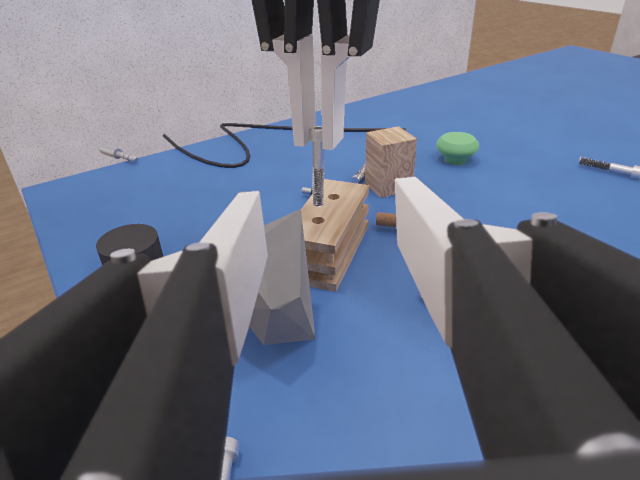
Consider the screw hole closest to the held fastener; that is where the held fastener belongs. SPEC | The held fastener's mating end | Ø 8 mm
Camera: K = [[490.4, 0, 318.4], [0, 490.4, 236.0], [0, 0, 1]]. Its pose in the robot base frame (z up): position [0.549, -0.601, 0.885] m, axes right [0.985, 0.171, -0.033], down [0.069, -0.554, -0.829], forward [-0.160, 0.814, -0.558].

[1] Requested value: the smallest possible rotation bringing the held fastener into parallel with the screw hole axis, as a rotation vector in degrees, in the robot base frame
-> [8, -1, 0]
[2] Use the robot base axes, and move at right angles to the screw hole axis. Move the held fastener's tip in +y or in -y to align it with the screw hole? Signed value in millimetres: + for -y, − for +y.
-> 1
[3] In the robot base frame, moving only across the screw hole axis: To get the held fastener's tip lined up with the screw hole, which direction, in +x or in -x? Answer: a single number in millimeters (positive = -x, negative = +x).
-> 0
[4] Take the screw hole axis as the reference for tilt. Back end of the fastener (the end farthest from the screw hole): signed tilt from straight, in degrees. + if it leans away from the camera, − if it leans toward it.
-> 7.2°
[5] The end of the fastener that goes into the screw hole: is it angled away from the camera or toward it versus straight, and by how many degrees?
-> Toward the camera, 7.2°
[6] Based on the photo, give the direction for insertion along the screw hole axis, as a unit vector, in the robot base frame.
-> [0.00, 0.00, -1.00]
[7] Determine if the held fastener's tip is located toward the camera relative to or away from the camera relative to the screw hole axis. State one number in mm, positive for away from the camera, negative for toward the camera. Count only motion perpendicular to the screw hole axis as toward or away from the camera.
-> 1
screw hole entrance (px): (318, 220)
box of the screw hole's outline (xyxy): [311, 216, 324, 223]
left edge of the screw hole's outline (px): (311, 220)
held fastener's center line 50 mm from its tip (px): (318, 132)
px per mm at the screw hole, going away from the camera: 0.8
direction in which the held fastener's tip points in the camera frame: [-0.01, 0.89, 0.45]
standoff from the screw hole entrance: 12 mm
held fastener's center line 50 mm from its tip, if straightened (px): (315, 135)
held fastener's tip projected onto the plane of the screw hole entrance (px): (318, 219)
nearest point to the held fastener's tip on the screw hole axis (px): (317, 205)
